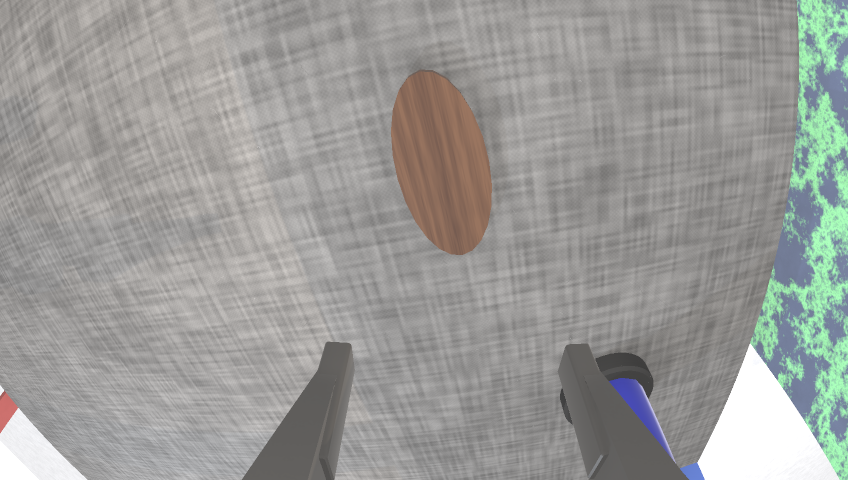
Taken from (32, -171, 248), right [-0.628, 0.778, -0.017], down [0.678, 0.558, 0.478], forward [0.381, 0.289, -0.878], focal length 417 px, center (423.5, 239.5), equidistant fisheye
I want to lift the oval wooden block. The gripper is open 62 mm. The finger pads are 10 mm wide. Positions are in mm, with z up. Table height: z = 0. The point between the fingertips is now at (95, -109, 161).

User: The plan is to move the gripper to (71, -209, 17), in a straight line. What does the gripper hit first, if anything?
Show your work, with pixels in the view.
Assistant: Path of the gripper's tip: (459, 360) to (332, 45)
Height above the table: 161 mm to 17 mm
Nothing is in the way.
Answer: Nothing

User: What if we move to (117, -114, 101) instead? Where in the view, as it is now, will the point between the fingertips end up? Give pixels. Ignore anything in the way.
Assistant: (410, 285)

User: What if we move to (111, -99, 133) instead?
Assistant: (446, 343)

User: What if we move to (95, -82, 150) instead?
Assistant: (516, 372)

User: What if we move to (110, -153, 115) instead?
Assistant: (335, 237)
